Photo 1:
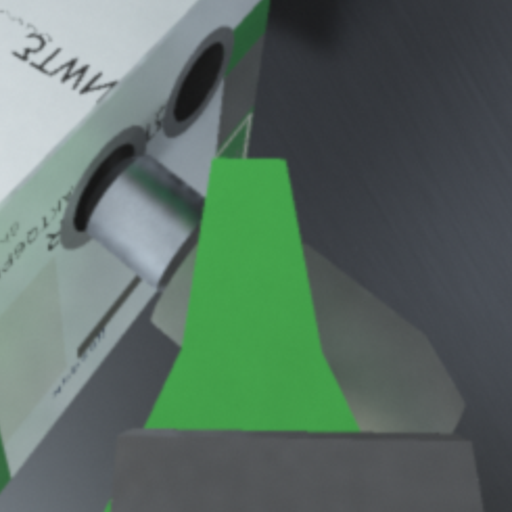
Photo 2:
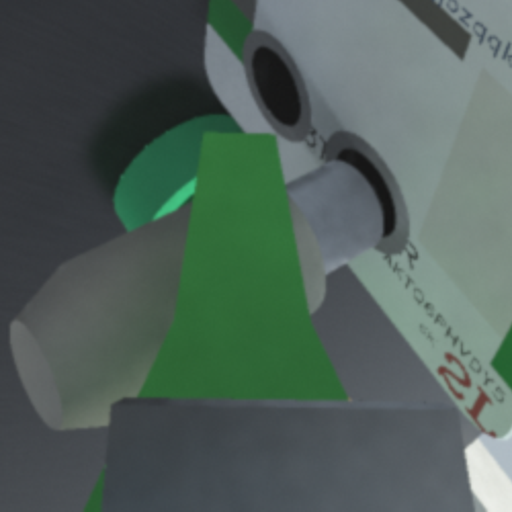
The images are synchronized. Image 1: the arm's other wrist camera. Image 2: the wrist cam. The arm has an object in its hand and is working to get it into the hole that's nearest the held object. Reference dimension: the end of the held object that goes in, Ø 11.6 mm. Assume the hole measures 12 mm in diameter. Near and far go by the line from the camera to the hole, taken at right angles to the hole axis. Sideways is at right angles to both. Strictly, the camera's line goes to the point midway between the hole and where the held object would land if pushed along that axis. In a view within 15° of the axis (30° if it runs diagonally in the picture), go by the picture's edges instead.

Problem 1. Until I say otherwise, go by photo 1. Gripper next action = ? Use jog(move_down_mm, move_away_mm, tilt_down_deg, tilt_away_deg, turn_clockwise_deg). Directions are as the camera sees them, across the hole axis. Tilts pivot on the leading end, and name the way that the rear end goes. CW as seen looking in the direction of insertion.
jog(0.4, 0.9, -6, -5, 0)
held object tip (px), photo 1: (109, 185)
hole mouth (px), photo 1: (105, 187)
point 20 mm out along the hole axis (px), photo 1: (245, 275)
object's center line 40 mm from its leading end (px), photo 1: (389, 411)
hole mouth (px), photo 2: (365, 192)
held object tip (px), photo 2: (359, 199)
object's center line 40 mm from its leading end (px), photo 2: (85, 347)
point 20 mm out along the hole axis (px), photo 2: (233, 261)
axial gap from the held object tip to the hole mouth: 0.7 mm
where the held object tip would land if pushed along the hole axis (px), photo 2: (363, 196)
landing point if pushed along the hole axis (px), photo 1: (105, 182)
